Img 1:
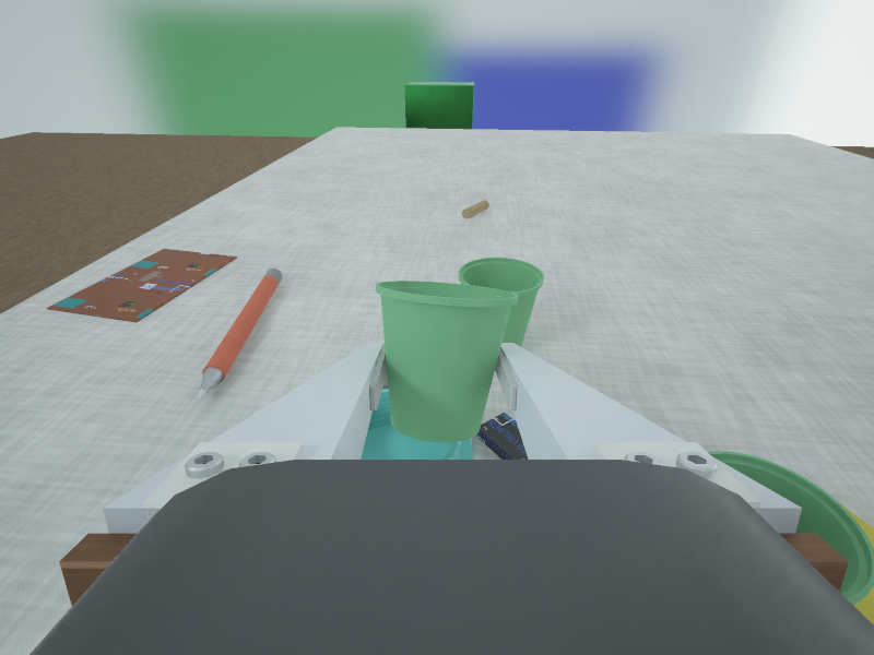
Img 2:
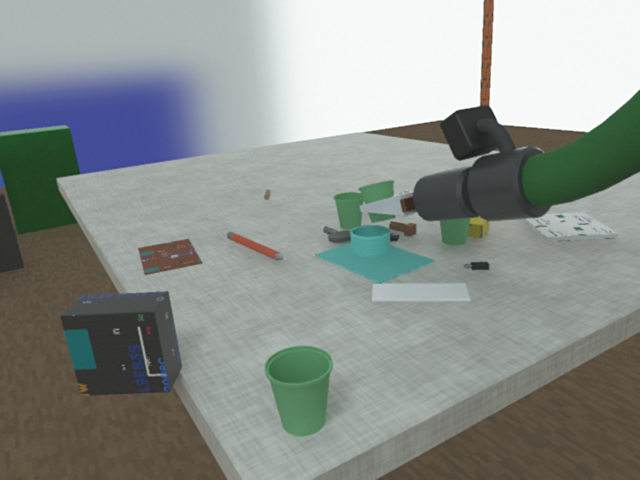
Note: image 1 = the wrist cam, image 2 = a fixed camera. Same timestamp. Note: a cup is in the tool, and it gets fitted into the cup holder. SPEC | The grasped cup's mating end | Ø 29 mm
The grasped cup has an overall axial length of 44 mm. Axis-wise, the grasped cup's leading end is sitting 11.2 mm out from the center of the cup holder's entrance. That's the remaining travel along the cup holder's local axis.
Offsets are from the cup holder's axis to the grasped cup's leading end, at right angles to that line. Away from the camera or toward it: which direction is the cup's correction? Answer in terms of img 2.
Toward the camera.
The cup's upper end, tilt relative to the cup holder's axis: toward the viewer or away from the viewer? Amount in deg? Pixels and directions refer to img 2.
Away, 18 degrees
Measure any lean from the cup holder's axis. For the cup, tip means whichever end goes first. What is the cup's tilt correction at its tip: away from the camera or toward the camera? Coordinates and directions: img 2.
The tip needs 18° away from the camera.
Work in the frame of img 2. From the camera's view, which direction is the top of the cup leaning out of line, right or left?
Left
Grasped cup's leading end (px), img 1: (435, 423)
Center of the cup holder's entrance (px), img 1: (395, 428)
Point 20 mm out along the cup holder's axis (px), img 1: (392, 384)
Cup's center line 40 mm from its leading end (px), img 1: (445, 301)
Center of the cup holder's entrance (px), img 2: (370, 230)
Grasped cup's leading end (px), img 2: (383, 220)
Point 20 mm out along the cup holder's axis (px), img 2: (369, 214)
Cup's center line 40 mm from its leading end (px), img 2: (376, 187)
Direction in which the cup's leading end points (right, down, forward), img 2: [0.21, 0.98, 0.00]
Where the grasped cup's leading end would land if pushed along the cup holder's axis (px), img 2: (383, 229)
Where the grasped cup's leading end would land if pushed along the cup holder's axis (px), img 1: (435, 447)
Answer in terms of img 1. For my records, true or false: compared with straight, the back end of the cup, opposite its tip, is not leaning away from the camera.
False
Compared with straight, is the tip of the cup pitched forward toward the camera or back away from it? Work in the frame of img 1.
The tip is pitched forward toward the camera.
